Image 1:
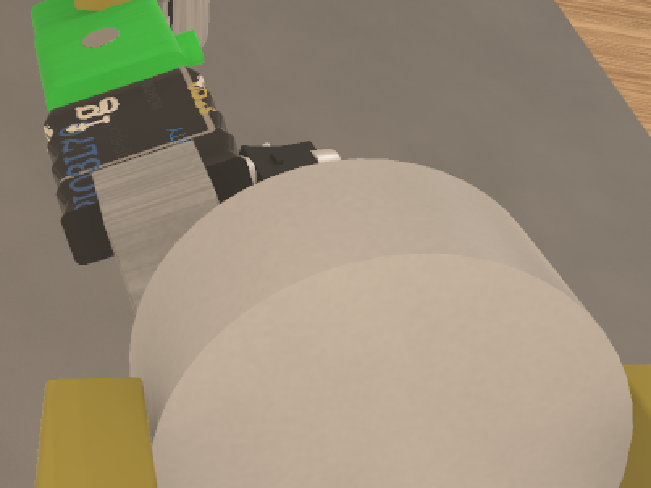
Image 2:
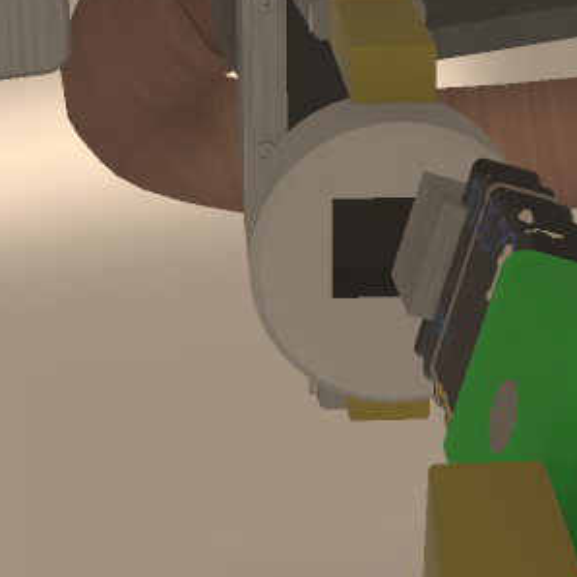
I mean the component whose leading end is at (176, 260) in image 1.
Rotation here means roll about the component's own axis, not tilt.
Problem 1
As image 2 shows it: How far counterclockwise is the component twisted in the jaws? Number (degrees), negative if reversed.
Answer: -17

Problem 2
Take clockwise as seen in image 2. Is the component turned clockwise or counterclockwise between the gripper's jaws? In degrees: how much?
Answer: 17° clockwise

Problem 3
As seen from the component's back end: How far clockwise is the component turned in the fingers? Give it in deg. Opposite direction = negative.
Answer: 17

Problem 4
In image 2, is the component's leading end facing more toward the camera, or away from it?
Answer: Away
